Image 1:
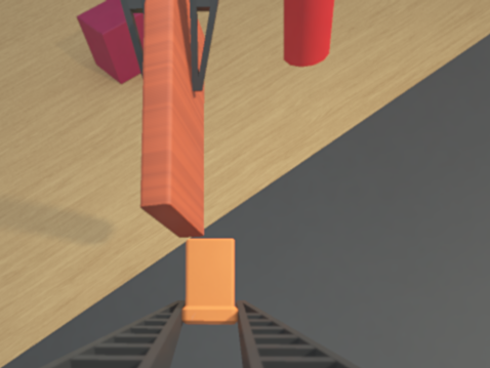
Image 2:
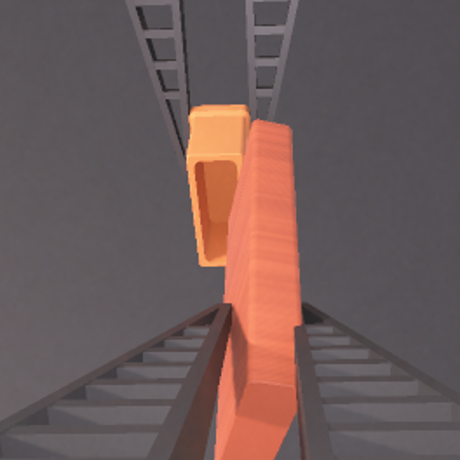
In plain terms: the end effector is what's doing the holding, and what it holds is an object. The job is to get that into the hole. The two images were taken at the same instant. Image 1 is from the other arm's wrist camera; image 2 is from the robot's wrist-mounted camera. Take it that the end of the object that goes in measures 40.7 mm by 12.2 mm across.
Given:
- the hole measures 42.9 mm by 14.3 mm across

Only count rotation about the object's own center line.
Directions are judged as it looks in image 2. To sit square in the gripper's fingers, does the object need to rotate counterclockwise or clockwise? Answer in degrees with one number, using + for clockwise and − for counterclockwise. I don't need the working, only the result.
-15

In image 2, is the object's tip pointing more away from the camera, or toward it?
away
